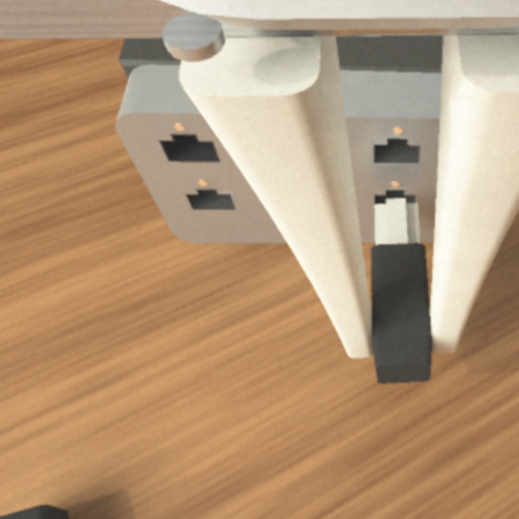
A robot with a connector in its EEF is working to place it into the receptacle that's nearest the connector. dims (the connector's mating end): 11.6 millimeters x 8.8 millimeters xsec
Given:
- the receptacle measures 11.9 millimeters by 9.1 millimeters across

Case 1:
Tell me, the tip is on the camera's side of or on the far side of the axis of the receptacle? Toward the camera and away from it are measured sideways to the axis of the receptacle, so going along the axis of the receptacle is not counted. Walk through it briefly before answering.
Tip at [396, 210], receptacle at [394, 202]
Gap along the axis ≈ 6.8 mm
Pushed straight in, it lands at [395, 191]
Its miss has a component of 11.1 px towards the camera
Scale that way ≈ 2.2 px/mm
Offset = 11.1 / 2.2 = 5.0 mm
Answer: camera's side
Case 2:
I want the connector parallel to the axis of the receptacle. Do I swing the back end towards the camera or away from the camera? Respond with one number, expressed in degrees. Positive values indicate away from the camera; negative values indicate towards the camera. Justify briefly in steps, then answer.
If it were straight, the connector would be seen about 53° from end-on
It's seen about 53° from end-on
Its back end leans 53 - 53 = 0°
Answer: 0
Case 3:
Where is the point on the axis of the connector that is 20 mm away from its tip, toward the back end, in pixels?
[399, 272]
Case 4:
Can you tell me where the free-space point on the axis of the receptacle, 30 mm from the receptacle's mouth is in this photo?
[398, 293]
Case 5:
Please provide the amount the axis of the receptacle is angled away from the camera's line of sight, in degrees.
52
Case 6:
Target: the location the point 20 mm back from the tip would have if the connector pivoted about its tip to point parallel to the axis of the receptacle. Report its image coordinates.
[399, 272]
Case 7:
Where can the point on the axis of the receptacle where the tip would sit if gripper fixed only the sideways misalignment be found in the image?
[395, 221]
